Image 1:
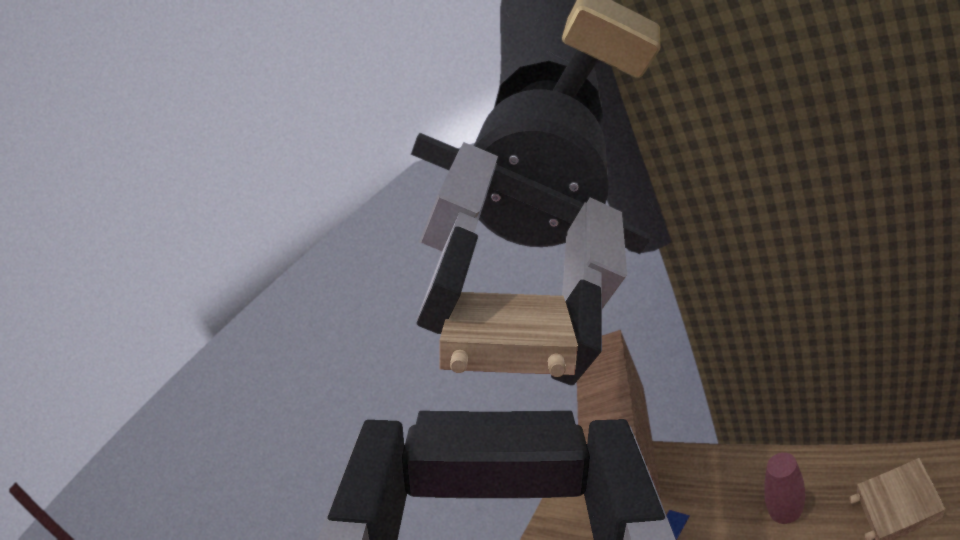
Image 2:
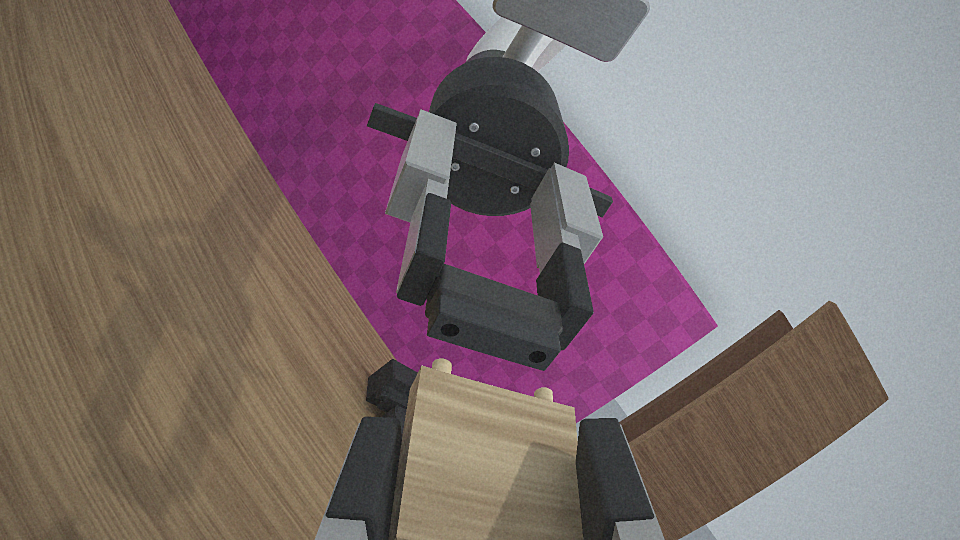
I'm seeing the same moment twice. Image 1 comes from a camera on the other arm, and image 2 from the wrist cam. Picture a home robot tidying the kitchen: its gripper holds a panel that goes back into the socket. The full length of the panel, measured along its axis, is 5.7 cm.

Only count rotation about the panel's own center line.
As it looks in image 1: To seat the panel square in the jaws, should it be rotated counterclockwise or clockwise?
clockwise
